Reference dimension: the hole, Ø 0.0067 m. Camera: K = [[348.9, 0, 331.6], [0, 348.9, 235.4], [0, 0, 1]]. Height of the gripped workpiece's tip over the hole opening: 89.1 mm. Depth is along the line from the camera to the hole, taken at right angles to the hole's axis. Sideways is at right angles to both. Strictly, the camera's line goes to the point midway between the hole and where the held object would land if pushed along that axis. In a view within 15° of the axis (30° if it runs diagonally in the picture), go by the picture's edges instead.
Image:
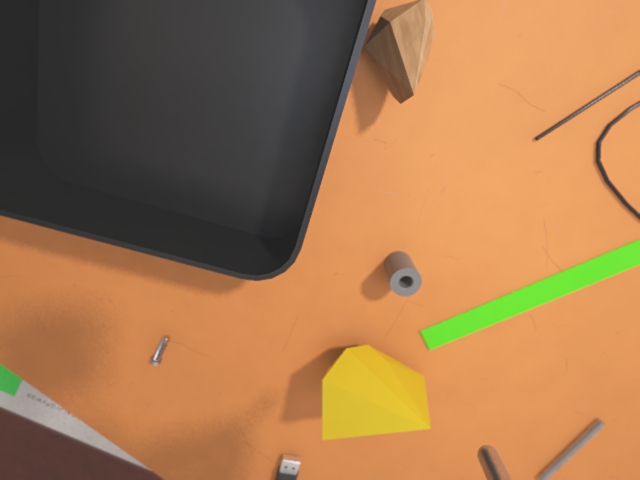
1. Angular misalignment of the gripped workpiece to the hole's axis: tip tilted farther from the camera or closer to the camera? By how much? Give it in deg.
2° farther

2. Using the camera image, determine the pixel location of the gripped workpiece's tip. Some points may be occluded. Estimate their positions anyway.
(484, 447)

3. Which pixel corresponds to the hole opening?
(405, 282)

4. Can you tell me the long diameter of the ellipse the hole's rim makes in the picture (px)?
14

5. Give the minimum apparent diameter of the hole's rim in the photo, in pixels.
12

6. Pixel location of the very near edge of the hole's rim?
(403, 277)

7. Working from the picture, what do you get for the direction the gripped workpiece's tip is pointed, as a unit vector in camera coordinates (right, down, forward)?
[0.00, -0.31, 0.95]

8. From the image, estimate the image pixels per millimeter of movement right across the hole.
2.1

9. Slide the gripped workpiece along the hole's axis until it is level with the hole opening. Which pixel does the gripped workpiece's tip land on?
(407, 281)

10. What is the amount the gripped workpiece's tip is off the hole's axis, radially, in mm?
0.9
